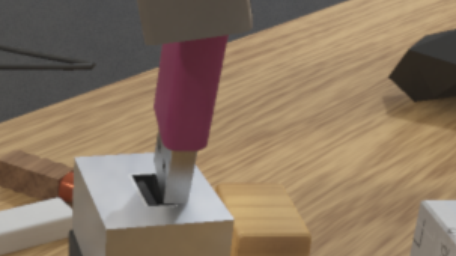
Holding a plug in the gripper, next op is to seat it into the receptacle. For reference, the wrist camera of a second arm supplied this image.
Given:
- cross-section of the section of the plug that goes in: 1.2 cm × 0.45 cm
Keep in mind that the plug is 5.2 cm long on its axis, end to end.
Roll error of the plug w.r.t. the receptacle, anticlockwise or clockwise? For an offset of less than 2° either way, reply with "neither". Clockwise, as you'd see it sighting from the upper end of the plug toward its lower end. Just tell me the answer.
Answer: clockwise
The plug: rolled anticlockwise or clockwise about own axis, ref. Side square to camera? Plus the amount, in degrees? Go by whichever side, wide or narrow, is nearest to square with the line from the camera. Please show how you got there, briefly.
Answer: Across its lower end, its midline runs from (157, 181) to (182, 181)
Square to the camera, that would run from (157, 179) to (182, 183)
So it's rolled about 15° anticlockwise
Final answer: anticlockwise, 15°
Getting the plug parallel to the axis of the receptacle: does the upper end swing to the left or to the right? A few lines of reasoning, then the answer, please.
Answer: Lower end at (170, 181)
20 mm back along its center line: (185, 88)
If it were straight, that would be at (178, 76)
The difference has a component of 7.9 px to the right
At about 5.99 px/mm, that's 7.9 / 5.99 = 1.3 mm
Its upper end leans asin(1.3 / 20) = 4° that way, so its lower end points to the left
Final answer: left
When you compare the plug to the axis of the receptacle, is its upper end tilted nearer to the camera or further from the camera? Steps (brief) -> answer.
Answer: If it were straight, the plug would be seen about 63° from end-on
It's seen about 51° from end-on
Its upper end leans 63 - 51 = 12° nearer to the camera, so its lower end points further from the camera
Final answer: nearer
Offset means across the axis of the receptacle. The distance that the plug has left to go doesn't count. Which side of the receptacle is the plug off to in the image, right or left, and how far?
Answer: Right, 3.1 mm
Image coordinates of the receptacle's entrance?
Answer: (152, 189)
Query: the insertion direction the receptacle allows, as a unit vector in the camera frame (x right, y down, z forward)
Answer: [-0.05, 0.92, 0.39]
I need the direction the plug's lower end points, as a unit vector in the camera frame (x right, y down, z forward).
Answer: [-0.09, 0.81, 0.58]
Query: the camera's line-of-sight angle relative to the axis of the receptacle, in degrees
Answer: 63°
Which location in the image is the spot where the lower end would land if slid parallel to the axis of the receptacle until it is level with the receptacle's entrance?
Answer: (169, 189)
